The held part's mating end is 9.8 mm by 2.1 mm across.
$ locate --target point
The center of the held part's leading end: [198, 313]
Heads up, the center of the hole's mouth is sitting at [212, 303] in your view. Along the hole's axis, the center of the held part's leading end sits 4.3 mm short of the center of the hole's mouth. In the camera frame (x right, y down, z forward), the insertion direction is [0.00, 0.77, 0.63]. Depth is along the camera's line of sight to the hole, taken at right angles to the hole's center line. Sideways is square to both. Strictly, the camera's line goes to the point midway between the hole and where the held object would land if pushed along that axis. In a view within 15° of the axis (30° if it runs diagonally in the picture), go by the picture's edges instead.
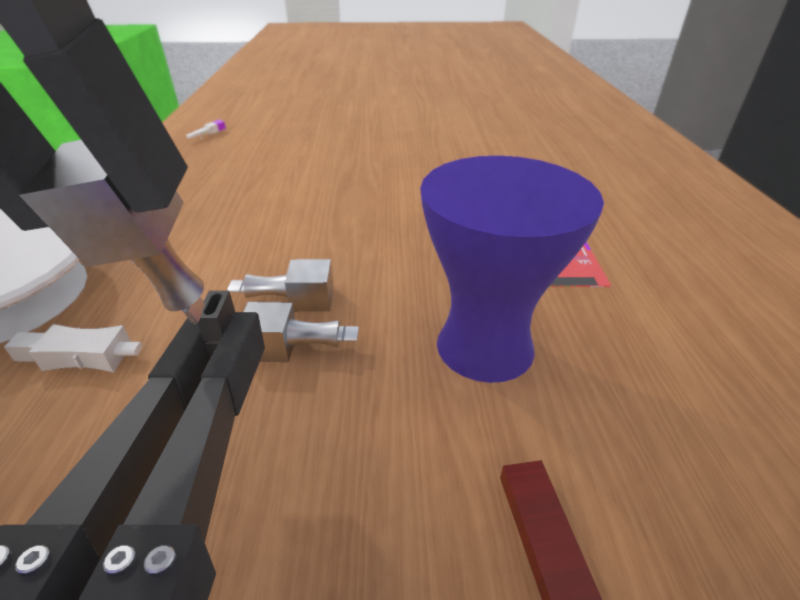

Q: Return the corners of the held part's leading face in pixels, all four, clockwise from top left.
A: [199, 303], [205, 302], [198, 323], [192, 324]

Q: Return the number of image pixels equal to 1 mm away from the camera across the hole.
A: 1.7

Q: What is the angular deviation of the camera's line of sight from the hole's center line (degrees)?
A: 53°

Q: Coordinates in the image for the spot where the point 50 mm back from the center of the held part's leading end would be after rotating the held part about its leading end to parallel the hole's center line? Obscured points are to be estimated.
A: [145, 164]

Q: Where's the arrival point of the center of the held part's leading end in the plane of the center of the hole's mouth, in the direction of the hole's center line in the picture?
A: [202, 323]

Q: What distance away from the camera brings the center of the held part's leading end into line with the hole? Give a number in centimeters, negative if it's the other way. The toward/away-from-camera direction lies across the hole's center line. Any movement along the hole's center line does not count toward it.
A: 0.86

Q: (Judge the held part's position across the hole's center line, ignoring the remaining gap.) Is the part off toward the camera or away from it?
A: toward

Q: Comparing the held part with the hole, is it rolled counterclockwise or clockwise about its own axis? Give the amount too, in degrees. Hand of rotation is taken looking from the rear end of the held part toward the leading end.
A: Counterclockwise, 2°

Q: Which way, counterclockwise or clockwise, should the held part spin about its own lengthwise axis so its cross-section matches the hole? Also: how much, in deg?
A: Clockwise, 2°

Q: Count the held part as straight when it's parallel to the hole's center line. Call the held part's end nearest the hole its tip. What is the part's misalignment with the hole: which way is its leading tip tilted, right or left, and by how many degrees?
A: Right, 13 degrees

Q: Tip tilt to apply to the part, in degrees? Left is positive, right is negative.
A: +13°

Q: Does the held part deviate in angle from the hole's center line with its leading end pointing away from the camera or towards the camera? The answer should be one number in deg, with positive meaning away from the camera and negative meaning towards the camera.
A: 3

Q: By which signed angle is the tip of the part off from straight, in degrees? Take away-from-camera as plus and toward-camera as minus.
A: +3°

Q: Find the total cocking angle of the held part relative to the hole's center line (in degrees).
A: 13°
